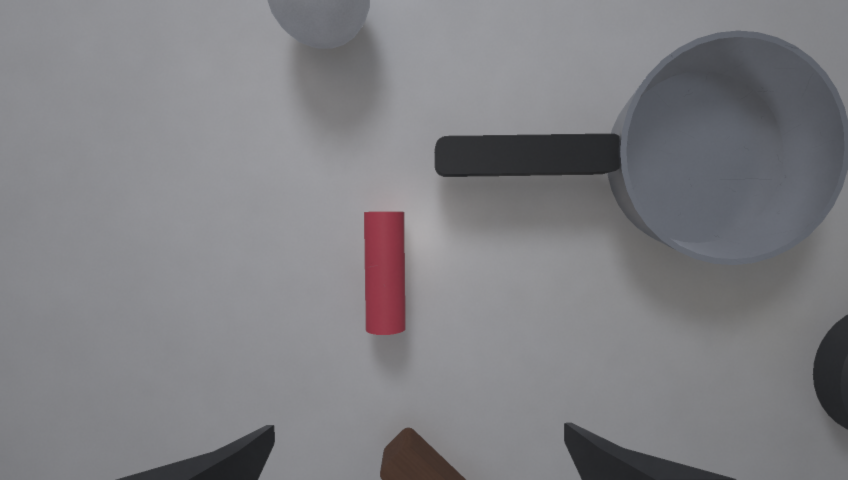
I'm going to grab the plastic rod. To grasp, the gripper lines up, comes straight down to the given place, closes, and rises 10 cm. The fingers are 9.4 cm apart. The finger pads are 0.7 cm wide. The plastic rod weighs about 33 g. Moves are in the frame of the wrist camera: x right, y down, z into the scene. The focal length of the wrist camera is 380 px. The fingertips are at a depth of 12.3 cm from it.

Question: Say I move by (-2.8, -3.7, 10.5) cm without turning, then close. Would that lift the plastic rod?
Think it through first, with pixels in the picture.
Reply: Open fingertips: (296, 282) and (453, 282)
Their height above the table: 2.2 cm
Way in: clear.
The fingers overlap it by 0.3 cm from their tips.
They meet a corner or a slope.
That's too steep for friction to hold.
Answer: No

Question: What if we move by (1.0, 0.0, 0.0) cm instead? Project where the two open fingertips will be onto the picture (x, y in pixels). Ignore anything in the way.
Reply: (304, 433) and (593, 431)

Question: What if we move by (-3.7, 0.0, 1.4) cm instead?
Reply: (187, 414) and (448, 412)
